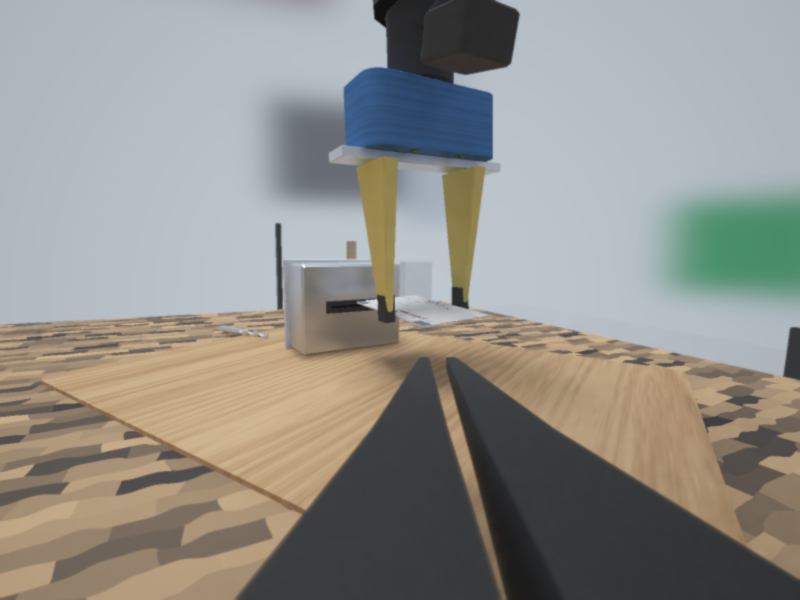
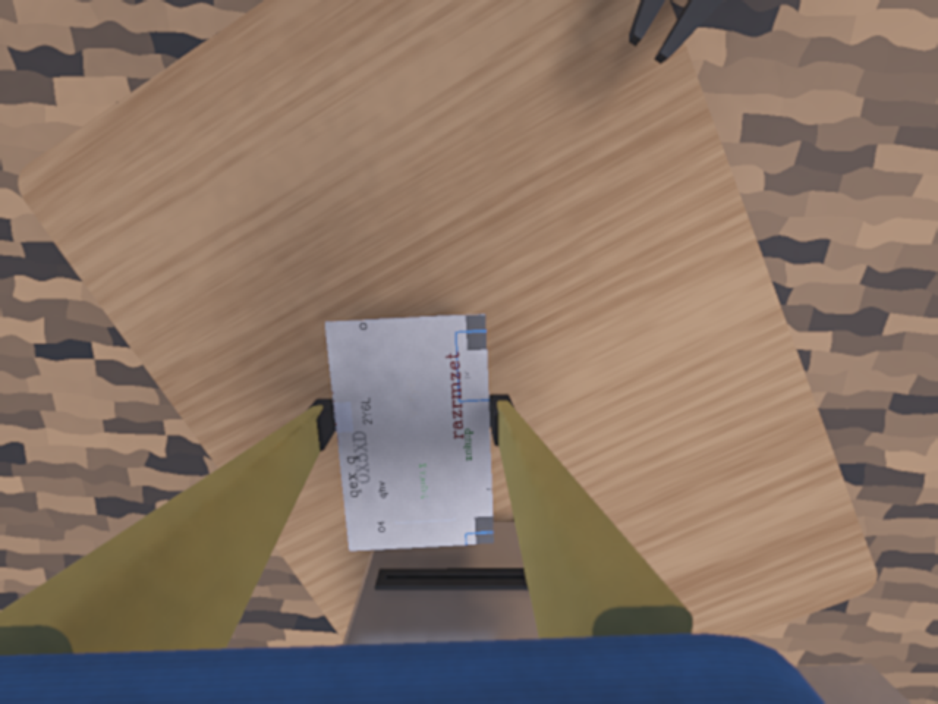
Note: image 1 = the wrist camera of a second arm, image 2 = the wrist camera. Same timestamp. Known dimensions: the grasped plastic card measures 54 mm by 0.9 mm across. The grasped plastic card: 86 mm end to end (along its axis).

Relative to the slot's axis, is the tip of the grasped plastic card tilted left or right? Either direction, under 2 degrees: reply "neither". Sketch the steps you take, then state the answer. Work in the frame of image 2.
Tip at (421,546)
50 mm back along its center line: (412,419)
If it were straight, that would be at (415,422)
The difference has a component of 2.7 px left
At about 2.87 px/mm, that's 2.7 / 2.87 = 0.9 mm
Its rear end leans asin(0.9 / 50) = 1° that way, so its tip points right
=> neither

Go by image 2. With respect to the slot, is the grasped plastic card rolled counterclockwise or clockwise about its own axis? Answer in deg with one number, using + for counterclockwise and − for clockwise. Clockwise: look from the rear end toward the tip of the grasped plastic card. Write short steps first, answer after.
Across its tip, its midline runs from (353,550) to (489,542)
Matched to the slot, that would run from (354,548) to (490,544)
So it's rolled about 2° counterclockwise
=> +2

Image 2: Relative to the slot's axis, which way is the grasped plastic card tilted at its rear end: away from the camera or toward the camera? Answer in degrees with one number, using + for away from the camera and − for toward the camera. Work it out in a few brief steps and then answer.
Tip at (421,546)
50 mm back along its center line: (412,419)
If it were straight, that would be at (415,422)
The difference has a component of 3.0 px away from the camera
At about 1.17 px/mm, that's 3.0 / 1.17 = 2.6 mm
Its rear end leans asin(2.6 / 50) = 3° that way, so its tip points toward the camera
=> +3

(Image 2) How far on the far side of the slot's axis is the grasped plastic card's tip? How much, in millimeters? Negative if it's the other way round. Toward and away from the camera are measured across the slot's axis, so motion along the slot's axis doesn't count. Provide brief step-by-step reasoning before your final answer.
Image 2: tip at (421,546), slot at (454,576)
Image 1: tip at (386,298), slot at (362,305)
Let g be the gap along the axis, d the offset away from image 2's camera, and s the offset to the right in image 2
s ≈ -12.2 mm
In image 2 it looks 10.2 mm out along the axis: 0.73 g + 0.68 d + 0.03 s = 10.2
In image 1 it looks -10.2 mm across the axis (down is positive): 0.92 d + 0.39 s = -10.2
Solving: g = 20.0 mm, d = -5.9 mm
=> -5.9

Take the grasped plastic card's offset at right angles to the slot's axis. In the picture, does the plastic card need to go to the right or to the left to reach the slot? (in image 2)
It needs to go to the right.

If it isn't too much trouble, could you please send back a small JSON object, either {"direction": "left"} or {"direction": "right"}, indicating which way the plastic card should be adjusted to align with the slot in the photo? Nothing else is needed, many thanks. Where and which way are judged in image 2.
{"direction": "right"}
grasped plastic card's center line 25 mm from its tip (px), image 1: (404,304)
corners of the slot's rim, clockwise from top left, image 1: (331,306), (391,302), (391,304), (331,308)
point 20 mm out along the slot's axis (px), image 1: (374,308)
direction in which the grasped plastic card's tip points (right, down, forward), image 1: [-0.54, -0.16, 0.82]
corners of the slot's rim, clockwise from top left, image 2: (387,574), (522,574), (523,578), (386,578)
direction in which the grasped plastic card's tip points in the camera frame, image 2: [0.05, 0.98, 0.18]
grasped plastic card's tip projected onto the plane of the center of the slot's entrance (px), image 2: (424,591)
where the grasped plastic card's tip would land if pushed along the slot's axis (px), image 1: (375,296)
